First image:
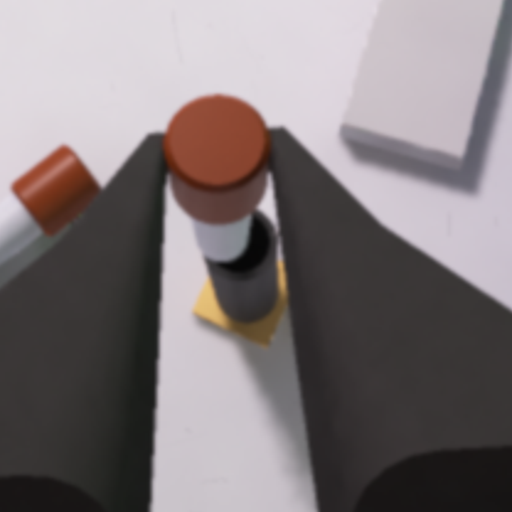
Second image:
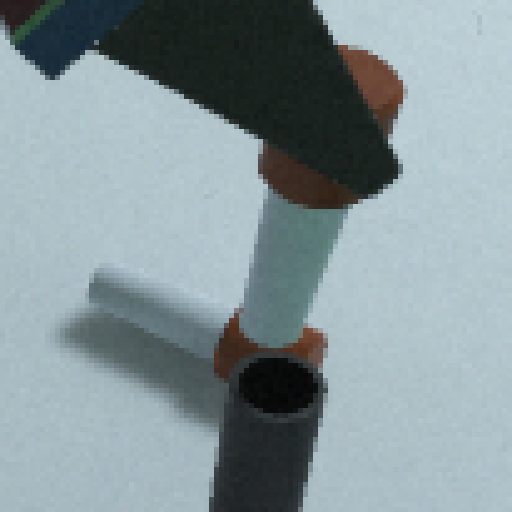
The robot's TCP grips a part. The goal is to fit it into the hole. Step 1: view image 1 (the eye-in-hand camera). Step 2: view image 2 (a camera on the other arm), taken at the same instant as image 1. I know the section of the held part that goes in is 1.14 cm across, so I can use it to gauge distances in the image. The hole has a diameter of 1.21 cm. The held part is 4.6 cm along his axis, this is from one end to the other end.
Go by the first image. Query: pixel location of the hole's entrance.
(239, 242)
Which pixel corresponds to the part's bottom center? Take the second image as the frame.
(270, 324)
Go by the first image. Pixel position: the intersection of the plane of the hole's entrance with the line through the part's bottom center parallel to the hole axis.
(224, 249)
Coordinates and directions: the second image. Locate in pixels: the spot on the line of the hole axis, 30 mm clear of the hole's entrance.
(303, 241)
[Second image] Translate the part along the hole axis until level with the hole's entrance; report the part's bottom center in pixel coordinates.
(261, 374)
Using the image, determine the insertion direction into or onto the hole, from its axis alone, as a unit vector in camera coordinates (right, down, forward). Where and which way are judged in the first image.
[0.02, 0.38, 0.92]
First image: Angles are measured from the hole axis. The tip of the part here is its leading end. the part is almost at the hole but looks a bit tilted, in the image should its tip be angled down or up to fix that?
its tip should be angled up.
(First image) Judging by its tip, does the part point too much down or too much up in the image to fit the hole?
down
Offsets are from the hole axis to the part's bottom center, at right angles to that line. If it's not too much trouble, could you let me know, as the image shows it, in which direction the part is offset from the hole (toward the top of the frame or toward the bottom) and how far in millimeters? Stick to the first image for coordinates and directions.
Toward the bottom of the frame, 1.4 mm
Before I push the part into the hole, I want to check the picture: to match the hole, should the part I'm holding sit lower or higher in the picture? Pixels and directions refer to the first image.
higher
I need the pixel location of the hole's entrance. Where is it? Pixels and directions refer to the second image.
(277, 385)
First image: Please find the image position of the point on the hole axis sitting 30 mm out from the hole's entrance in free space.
(233, 201)
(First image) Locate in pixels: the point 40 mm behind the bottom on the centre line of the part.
(217, 155)
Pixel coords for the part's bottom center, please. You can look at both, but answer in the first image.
(221, 236)
